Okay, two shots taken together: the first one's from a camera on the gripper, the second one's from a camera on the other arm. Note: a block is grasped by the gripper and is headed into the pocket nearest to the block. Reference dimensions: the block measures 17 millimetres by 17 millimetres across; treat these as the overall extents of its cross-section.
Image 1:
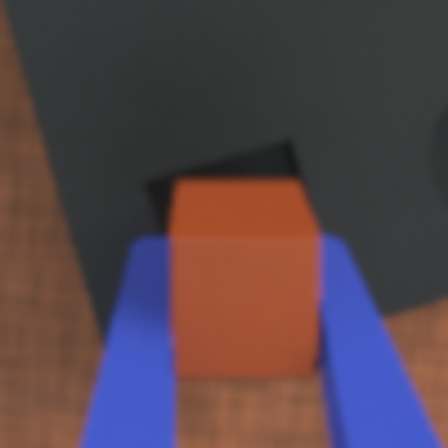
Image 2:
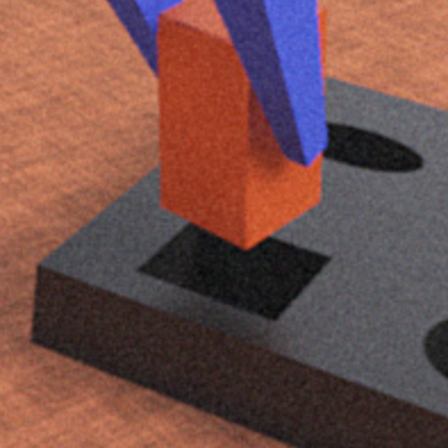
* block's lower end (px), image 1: (237, 240)
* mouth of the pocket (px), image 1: (238, 233)
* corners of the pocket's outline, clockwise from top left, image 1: (143, 181), (291, 138), (332, 285), (186, 327)
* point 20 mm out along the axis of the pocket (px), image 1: (248, 246)
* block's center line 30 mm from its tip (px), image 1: (243, 301)
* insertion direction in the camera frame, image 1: [-0.01, -0.08, 1.00]
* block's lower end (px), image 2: (239, 206)
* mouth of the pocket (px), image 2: (235, 264)
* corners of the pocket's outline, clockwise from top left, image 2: (134, 271), (200, 212), (333, 257), (275, 322)
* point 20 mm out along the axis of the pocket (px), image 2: (253, 149)
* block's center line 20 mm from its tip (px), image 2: (240, 92)
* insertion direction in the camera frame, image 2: [-0.06, 0.89, 0.46]
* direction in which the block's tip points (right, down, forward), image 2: [0.07, 0.85, 0.52]
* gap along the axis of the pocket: 10.0 mm
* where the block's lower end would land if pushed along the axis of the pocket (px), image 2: (231, 262)
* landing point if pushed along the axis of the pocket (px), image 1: (233, 233)
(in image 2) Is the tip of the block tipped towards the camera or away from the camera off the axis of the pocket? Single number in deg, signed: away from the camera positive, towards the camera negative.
6
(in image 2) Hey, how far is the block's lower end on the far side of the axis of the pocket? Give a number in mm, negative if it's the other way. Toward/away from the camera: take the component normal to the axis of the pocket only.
0.5
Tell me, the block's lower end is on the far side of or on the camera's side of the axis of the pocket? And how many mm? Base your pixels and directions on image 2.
far side, 0.5 mm
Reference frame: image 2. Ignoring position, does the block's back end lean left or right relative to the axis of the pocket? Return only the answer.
left
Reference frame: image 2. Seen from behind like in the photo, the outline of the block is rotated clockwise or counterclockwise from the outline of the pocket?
clockwise
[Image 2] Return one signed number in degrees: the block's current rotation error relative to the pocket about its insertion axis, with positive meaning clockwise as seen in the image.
16
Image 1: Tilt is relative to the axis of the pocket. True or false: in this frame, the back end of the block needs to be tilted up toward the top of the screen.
True
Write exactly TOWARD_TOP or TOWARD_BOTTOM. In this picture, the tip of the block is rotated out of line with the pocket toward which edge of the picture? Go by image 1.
TOWARD_TOP
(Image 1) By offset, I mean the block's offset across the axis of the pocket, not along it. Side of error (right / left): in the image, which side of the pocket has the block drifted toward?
Left
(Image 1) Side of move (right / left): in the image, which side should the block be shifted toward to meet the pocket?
Right
